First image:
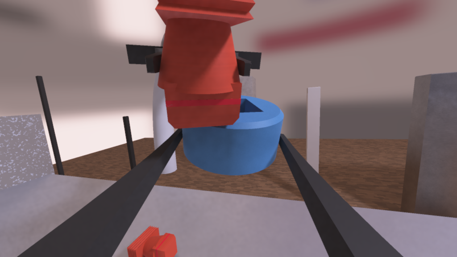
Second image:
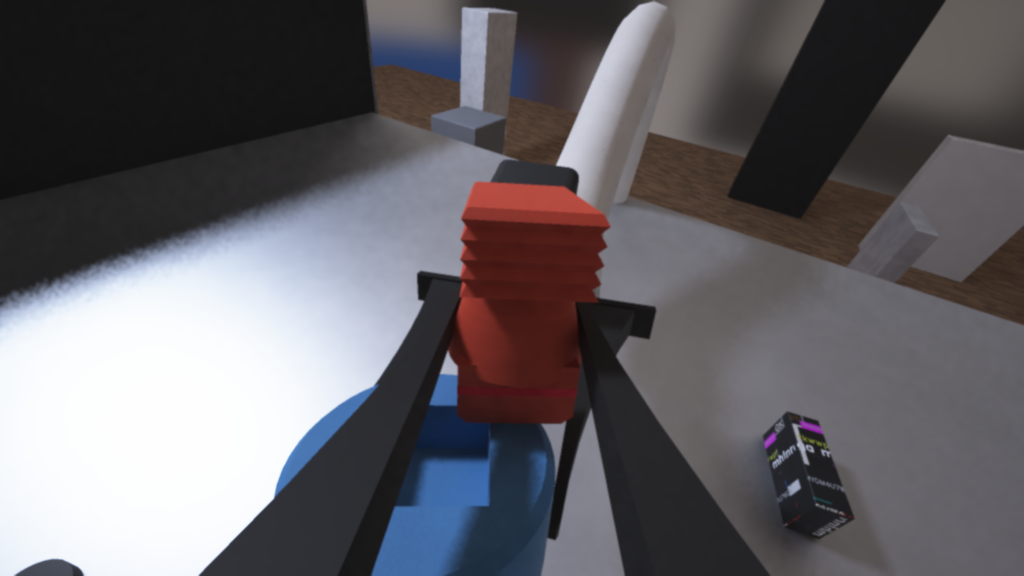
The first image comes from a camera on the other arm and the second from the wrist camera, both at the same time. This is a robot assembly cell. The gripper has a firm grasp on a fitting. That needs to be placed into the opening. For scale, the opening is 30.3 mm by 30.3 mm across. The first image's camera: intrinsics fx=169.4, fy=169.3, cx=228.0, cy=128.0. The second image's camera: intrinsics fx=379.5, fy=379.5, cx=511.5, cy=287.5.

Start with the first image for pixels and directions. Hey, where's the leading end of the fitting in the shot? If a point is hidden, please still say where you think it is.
(201, 116)
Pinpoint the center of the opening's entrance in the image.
(231, 104)
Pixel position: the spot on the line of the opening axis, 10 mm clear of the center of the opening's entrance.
(232, 89)
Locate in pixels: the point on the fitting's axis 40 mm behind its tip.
(199, 22)
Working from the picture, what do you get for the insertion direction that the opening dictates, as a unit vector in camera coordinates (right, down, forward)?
[-0.05, 0.91, 0.41]
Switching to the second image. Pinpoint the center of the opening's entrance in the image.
(426, 448)
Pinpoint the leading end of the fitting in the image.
(511, 393)
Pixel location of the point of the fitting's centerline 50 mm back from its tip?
(524, 224)
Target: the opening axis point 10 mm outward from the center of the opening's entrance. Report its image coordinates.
(425, 415)
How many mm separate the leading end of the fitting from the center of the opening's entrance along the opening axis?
0.6 mm
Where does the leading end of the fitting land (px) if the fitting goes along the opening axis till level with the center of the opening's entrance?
(511, 394)
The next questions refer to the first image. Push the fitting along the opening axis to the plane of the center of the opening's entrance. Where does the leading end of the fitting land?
(201, 117)
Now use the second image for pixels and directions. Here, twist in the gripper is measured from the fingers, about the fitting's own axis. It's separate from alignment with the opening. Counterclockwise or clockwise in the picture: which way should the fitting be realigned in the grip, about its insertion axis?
clockwise
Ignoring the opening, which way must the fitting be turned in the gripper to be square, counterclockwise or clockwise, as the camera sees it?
It must be turned clockwise in the gripper.
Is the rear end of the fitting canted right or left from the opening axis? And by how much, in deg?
Right, 1 degree
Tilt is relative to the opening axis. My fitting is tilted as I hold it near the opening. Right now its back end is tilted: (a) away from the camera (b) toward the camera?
a
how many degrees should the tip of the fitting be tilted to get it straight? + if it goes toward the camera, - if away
-2°
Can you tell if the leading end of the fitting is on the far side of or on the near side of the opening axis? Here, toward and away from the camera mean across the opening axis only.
Far side
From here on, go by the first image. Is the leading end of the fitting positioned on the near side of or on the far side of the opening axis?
Near side
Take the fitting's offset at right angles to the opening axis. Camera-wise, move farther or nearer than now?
Farther
